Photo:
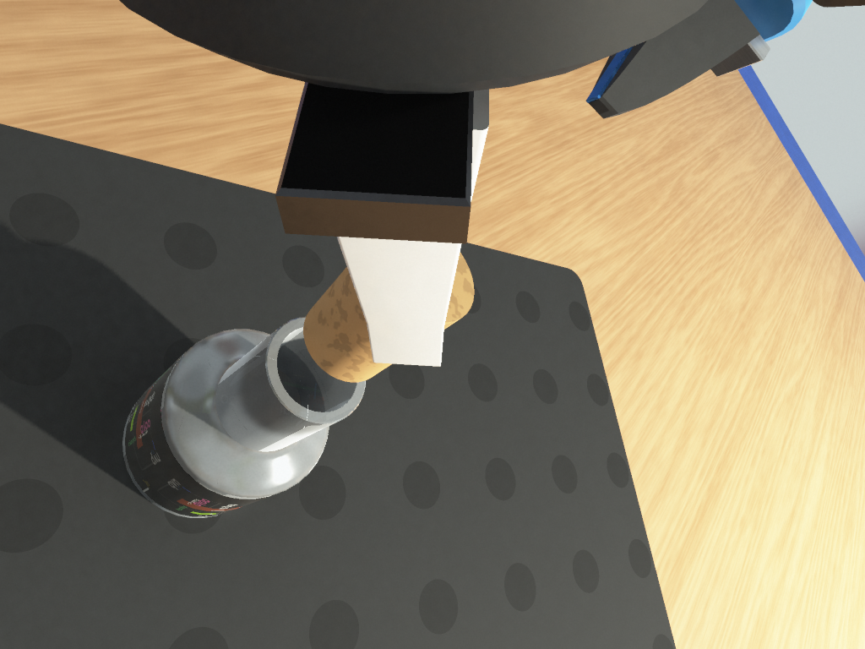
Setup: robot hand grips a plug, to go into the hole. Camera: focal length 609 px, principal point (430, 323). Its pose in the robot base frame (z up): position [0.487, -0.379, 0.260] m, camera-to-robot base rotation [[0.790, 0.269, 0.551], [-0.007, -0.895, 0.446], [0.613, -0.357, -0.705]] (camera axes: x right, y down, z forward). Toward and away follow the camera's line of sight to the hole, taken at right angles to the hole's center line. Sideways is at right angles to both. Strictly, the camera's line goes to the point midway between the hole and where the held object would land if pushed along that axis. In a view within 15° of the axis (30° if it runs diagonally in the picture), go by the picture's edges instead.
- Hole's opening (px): (319, 368)
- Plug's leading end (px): (345, 340)
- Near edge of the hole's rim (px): (285, 390)
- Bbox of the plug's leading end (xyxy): [303, 300, 383, 382]
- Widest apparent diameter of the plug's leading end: 91 px
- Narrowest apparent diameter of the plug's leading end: 70 px
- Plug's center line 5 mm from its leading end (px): (354, 332)
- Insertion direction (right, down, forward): [-0.61, 0.36, 0.70]
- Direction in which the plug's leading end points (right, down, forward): [-0.58, 0.45, 0.68]
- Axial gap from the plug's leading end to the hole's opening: 22.2 mm
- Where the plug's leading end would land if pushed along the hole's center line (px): (307, 364)

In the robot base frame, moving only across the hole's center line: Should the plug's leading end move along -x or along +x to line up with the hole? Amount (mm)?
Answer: +x, 3.9 mm

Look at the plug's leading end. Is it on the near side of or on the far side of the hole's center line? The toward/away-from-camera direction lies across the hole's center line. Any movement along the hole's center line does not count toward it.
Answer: Near side

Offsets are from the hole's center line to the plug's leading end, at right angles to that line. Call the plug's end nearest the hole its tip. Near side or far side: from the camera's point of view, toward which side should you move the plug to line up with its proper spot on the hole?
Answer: Far side

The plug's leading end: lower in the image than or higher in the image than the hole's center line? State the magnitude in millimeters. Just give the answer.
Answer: Higher, 2.8 mm

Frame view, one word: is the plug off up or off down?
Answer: up

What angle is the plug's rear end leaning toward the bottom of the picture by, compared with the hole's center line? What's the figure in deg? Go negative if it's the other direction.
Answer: -5

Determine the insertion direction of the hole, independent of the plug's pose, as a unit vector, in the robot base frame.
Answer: [0.00, 0.00, -1.00]

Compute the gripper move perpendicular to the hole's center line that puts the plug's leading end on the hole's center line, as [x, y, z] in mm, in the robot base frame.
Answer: [3.9, -0.2, 0.0]
